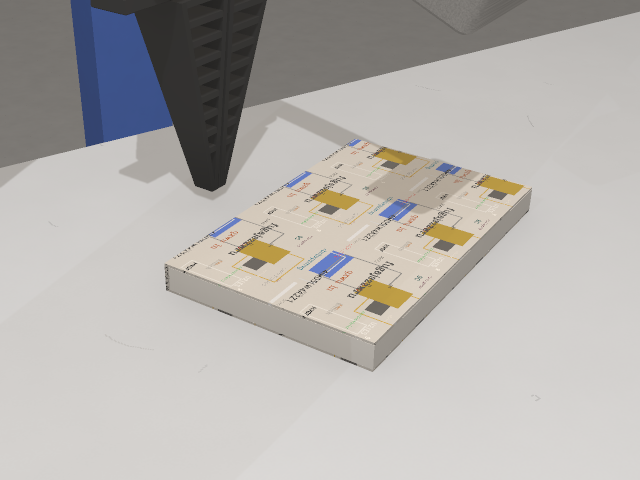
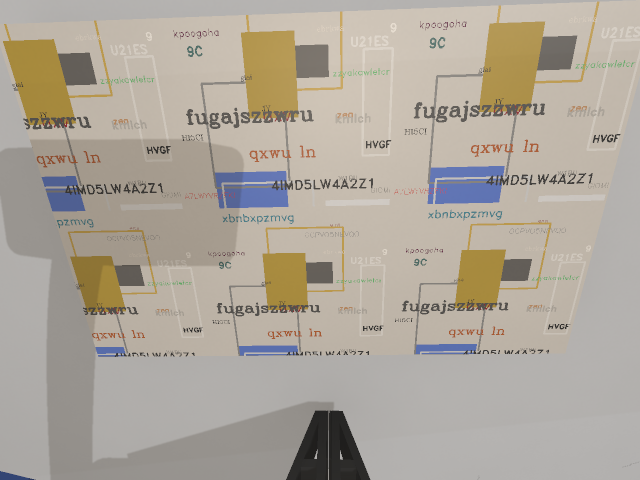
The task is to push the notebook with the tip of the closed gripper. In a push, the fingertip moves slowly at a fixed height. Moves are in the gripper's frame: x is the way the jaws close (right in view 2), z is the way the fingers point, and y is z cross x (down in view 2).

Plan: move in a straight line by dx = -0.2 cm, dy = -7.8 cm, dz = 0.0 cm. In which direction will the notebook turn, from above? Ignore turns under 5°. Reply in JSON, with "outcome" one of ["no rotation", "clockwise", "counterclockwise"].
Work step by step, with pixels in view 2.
The push goes from (328, 421) to (322, 205).
In view 2, it goes mostly up.
The center of mass is at (323, 206).
The push's line passes through the center of mass.
Pushing up, through the center of mass, slides it with almost no turn.
Answer: {"outcome": "no rotation"}
